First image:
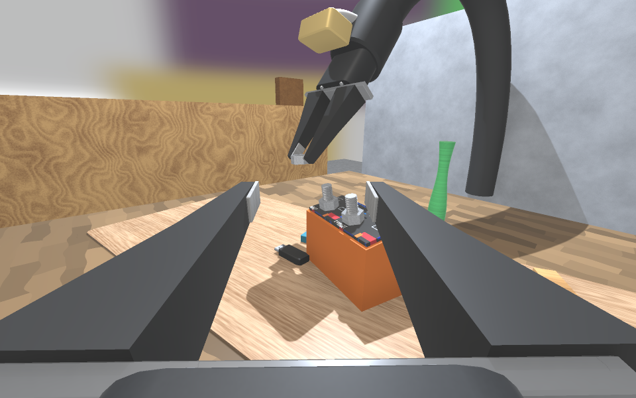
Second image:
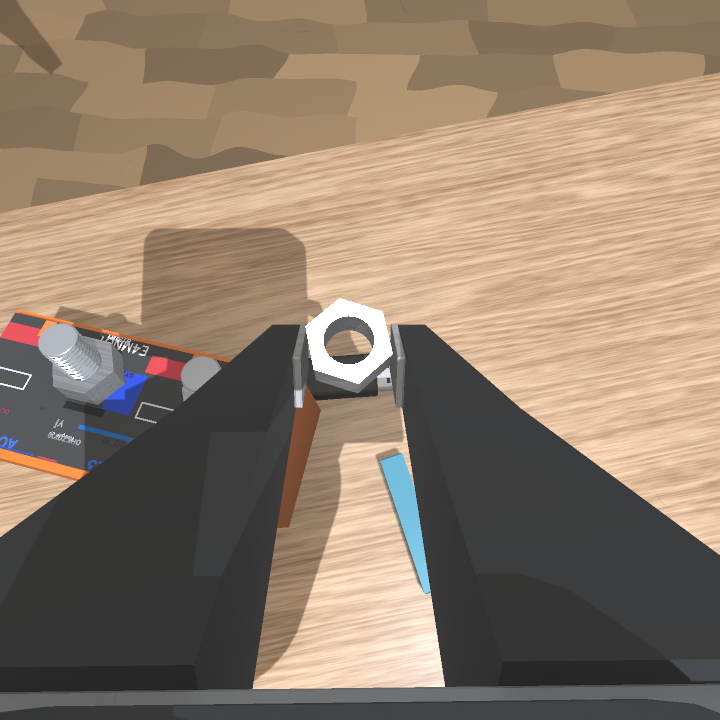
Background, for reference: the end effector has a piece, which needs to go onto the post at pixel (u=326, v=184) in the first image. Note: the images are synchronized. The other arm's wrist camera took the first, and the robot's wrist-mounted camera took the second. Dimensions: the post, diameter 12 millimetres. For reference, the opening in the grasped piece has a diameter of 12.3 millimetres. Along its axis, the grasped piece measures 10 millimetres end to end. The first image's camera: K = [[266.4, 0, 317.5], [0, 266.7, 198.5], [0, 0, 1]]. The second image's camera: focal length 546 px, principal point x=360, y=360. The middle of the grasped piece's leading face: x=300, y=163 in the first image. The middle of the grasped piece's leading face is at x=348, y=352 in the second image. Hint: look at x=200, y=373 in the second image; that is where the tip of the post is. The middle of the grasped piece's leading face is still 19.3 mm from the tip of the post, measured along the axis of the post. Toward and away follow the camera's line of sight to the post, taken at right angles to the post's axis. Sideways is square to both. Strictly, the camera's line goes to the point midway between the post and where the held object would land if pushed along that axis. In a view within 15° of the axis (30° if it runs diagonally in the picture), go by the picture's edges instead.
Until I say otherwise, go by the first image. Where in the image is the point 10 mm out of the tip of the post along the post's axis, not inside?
x=325, y=176
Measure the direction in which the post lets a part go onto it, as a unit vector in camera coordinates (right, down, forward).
[0.14, 0.92, 0.38]
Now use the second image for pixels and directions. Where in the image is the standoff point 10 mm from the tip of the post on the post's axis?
x=190, y=357
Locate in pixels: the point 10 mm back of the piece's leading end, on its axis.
x=348, y=340
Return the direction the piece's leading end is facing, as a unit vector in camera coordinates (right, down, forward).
[-0.02, 0.29, 0.96]
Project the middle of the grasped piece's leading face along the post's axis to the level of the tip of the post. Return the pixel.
x=350, y=383
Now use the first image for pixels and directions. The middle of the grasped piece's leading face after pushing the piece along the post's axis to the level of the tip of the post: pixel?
x=302, y=178
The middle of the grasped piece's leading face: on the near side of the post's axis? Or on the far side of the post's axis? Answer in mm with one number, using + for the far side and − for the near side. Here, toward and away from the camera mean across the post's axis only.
35.7
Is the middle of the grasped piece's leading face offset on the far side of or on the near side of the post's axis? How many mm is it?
far side, 35.7 mm
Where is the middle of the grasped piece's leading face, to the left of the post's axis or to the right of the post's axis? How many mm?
left, 25.7 mm
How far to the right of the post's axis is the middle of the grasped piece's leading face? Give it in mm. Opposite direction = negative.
-25.7
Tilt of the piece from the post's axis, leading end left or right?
left
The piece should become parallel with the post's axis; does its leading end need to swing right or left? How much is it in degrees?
right, 7°
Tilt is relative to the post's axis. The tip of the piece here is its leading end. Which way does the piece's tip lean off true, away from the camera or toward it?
Toward
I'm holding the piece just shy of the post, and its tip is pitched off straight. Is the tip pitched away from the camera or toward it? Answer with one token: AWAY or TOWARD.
TOWARD
